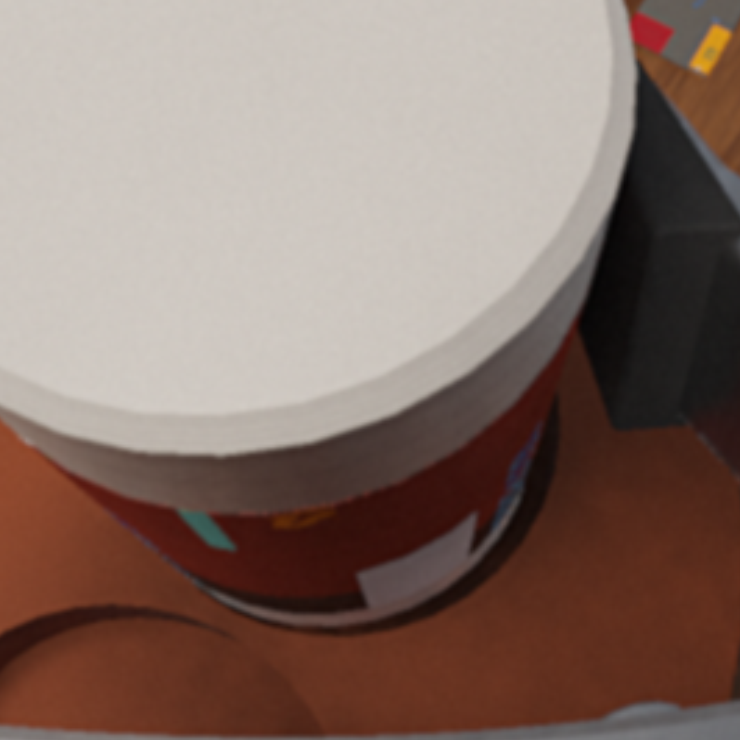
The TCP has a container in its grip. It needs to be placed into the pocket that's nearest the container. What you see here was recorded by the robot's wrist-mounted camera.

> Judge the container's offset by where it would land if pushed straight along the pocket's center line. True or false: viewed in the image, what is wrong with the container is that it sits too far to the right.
False

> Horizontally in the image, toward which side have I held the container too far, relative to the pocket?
The left.

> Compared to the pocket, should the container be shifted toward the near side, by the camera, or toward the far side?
Toward the far side, 1 mm.

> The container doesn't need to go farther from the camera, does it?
Yes, it does.
